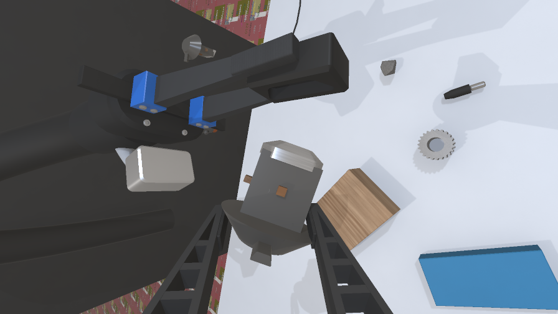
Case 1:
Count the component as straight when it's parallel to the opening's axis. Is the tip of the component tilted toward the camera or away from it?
toward

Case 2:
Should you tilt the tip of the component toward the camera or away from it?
away

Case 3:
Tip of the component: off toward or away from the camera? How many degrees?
Toward, 8°

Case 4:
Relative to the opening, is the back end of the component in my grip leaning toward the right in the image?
No

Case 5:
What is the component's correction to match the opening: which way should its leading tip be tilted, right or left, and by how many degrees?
Left, 17 degrees

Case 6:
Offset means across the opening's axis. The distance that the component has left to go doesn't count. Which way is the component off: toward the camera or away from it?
Away from the camera, 2.9 mm.

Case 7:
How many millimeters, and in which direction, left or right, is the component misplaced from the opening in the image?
2.2 mm, right

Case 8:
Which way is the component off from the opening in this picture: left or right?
right
